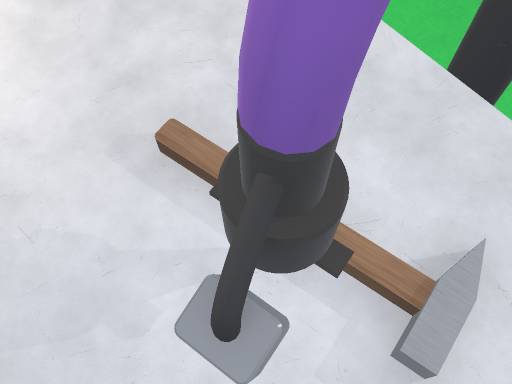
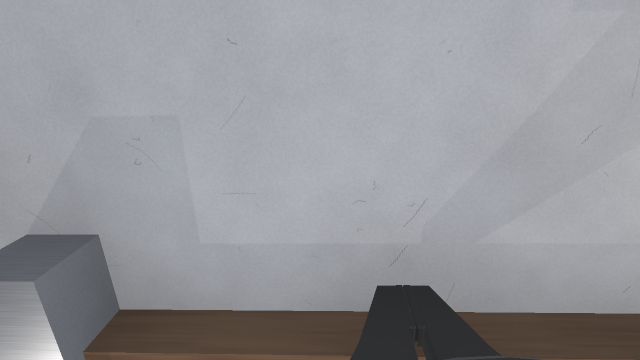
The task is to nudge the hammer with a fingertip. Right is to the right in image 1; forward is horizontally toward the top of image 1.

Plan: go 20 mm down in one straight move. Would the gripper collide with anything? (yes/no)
yes
